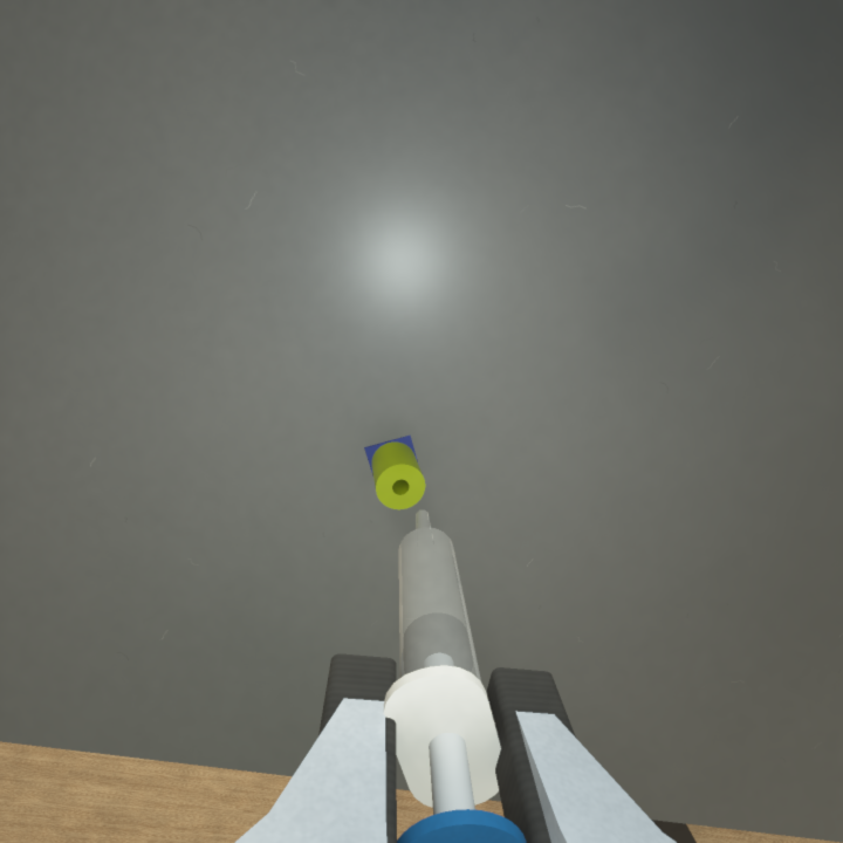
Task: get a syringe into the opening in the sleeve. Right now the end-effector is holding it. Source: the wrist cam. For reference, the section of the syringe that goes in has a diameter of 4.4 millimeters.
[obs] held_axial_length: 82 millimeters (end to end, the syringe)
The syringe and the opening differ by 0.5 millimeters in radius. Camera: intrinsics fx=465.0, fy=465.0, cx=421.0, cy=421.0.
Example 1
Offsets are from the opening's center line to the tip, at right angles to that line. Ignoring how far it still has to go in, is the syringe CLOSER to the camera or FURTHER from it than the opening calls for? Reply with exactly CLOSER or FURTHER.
FURTHER
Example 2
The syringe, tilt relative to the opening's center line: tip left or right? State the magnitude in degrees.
6° right
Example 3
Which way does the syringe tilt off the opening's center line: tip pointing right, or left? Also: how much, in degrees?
6° right
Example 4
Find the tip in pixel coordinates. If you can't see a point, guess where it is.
(422, 515)
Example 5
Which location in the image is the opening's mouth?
(400, 487)
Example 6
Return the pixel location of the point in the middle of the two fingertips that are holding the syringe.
(440, 684)
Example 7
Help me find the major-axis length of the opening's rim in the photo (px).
17
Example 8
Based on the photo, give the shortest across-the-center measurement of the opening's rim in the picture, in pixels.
15
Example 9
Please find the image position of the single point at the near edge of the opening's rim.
(398, 480)
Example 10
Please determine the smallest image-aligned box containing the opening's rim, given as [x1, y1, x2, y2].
[392, 479, 409, 495]
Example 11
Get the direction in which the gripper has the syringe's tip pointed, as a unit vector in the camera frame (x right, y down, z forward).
[-0.05, -0.31, 0.95]
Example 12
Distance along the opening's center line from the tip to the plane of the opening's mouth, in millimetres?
17.1 mm
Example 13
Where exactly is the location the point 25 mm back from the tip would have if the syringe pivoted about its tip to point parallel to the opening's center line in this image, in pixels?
(440, 568)
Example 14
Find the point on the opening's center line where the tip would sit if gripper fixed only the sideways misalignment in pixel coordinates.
(408, 514)
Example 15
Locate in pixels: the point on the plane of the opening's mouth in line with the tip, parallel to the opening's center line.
(413, 488)
